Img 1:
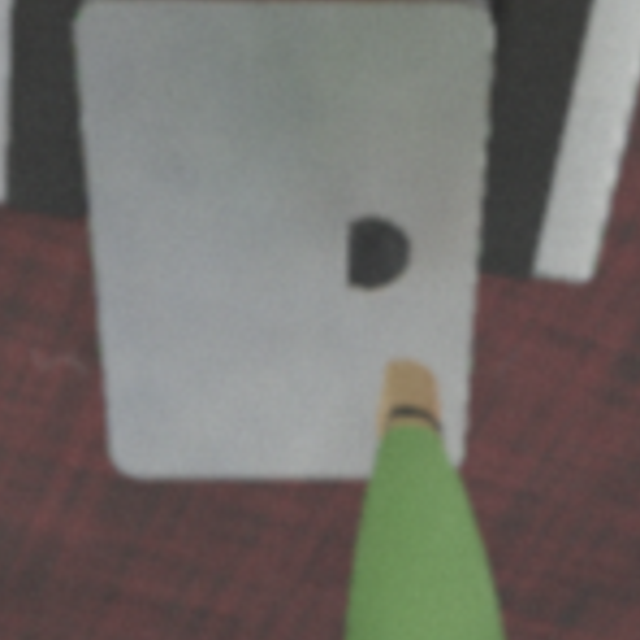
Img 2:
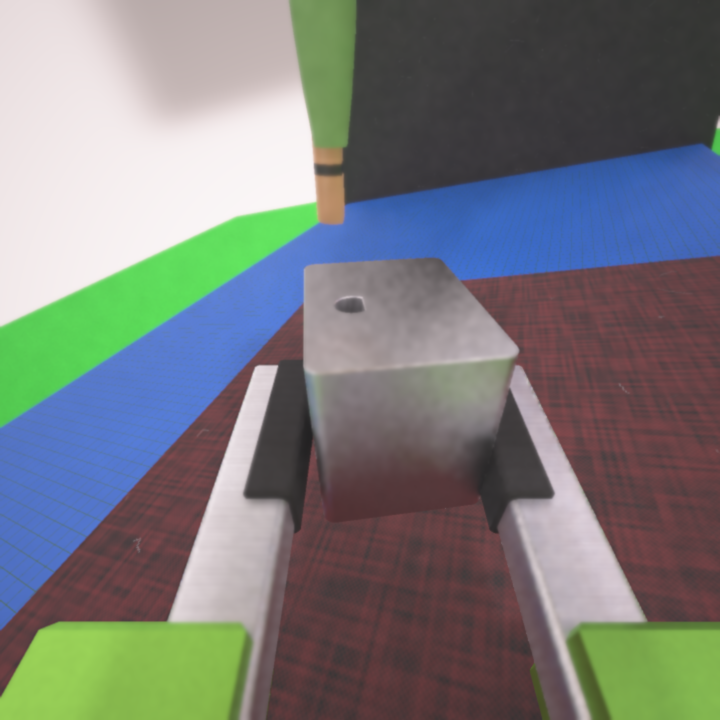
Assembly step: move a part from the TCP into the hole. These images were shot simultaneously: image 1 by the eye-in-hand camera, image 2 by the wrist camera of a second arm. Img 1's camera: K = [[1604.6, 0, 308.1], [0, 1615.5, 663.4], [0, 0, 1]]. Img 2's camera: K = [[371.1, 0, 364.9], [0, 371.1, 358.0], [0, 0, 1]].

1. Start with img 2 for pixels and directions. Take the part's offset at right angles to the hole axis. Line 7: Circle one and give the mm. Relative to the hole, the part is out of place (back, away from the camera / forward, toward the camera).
Back, away from the camera, 4 mm
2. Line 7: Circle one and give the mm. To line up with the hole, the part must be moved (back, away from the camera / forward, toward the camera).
Forward, toward the camera, 4 mm
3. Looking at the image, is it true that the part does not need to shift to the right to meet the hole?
No
